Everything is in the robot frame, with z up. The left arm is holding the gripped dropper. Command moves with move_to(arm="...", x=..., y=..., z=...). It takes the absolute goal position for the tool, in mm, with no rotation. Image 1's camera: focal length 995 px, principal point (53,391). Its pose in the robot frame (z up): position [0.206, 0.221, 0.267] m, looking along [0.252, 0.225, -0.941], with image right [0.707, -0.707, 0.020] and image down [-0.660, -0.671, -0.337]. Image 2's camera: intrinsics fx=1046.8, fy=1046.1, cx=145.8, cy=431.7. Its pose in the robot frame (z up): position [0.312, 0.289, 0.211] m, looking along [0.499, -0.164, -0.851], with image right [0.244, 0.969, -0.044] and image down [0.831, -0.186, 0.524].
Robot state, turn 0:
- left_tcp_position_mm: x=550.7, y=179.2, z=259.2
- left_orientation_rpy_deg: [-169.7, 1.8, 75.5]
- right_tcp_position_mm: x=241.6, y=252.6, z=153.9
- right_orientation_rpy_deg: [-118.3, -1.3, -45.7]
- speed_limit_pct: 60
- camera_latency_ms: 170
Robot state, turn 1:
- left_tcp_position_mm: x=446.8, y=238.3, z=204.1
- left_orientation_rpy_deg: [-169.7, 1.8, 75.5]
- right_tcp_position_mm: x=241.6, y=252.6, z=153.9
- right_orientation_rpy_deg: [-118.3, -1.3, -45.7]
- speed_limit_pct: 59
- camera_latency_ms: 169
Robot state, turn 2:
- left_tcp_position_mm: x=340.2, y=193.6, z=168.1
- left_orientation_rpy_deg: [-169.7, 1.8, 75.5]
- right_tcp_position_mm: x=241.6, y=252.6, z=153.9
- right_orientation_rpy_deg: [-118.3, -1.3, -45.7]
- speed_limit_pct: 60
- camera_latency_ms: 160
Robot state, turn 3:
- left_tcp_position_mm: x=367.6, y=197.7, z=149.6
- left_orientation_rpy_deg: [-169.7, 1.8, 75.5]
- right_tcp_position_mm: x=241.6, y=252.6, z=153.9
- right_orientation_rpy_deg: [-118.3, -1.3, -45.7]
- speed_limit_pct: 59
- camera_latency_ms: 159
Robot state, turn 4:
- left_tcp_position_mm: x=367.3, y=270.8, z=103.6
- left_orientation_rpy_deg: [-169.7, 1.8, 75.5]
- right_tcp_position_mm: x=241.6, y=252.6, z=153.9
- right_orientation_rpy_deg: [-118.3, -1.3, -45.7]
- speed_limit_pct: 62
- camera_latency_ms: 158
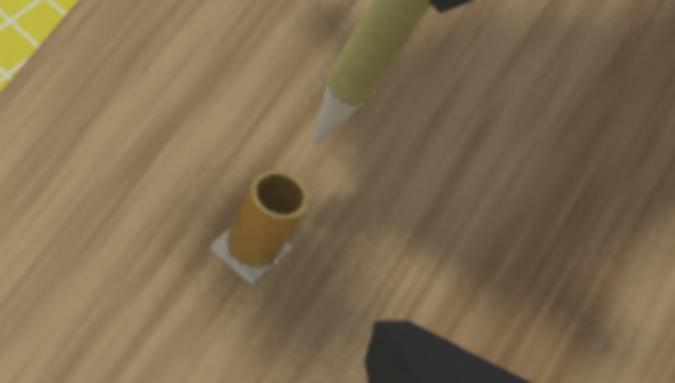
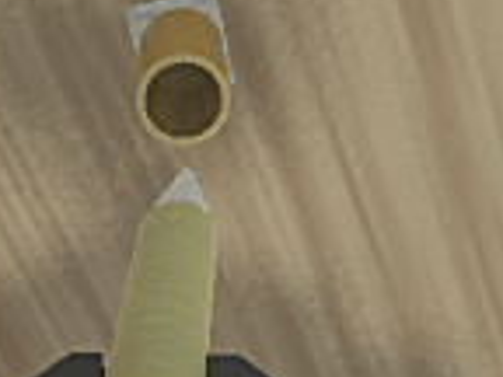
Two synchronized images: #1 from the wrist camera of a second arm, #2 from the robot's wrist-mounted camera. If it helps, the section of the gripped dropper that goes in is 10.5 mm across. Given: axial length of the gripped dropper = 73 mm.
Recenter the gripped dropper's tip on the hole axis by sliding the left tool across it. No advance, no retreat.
move_to(arm="left", x=363.0, y=271.5, z=104.1)
